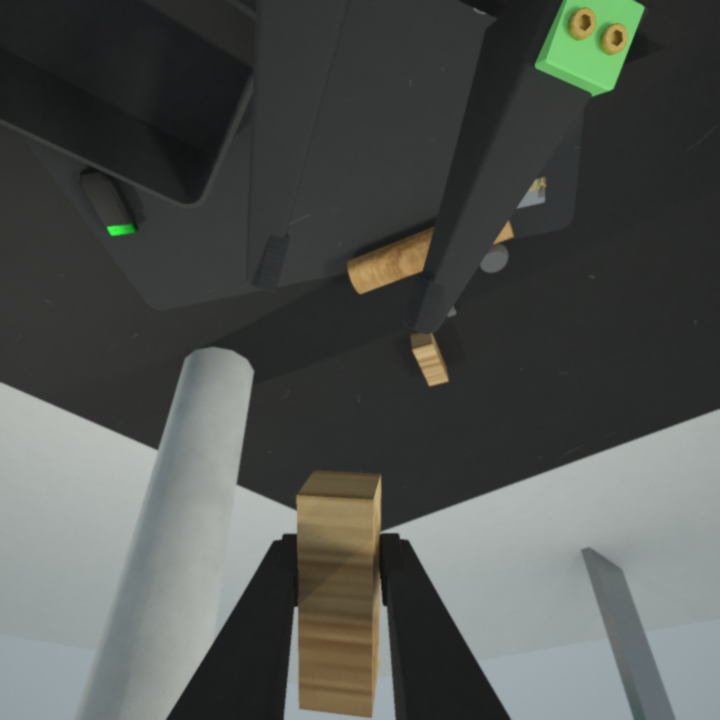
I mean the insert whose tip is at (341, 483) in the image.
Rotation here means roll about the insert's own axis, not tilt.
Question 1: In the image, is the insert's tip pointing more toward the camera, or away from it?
Toward

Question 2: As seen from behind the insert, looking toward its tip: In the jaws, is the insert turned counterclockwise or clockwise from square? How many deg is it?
Counterclockwise, 9.6 degrees
